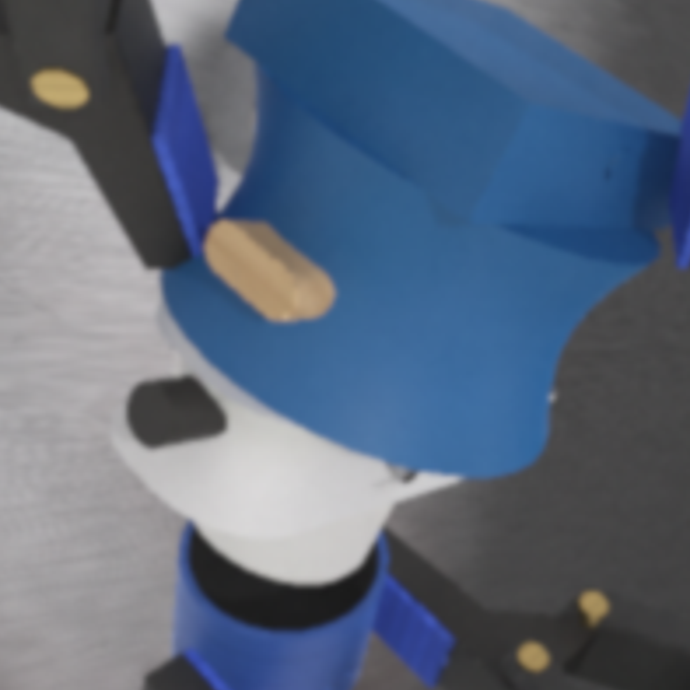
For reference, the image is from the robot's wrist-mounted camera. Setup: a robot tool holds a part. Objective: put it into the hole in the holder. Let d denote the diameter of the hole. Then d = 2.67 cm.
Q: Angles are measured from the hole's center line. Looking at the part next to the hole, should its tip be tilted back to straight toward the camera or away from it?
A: Its tip should be tilted back away from the camera.
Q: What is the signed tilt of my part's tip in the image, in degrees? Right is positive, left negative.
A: -15°
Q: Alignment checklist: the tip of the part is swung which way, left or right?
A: left
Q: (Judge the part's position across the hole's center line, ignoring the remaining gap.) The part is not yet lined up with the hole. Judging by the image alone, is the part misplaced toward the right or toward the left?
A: Toward the left
